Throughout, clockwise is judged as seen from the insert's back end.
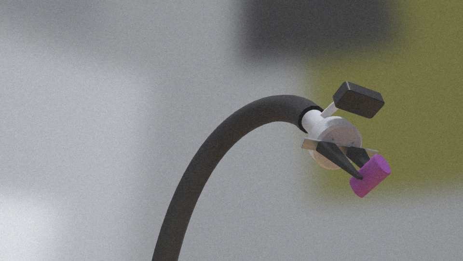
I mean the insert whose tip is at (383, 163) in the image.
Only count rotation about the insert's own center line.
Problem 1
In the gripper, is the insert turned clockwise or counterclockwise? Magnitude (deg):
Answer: Clockwise, 15.6 degrees
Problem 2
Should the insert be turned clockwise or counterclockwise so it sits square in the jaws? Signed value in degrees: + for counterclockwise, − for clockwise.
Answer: 15.6
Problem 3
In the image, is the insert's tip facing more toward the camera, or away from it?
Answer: Toward
